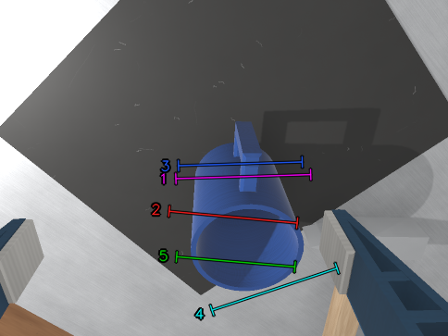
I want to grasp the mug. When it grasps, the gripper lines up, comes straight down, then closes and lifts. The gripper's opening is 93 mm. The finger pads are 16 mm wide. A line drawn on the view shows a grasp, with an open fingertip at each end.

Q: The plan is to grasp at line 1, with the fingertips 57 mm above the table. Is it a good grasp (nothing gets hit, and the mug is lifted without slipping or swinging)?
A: Yes
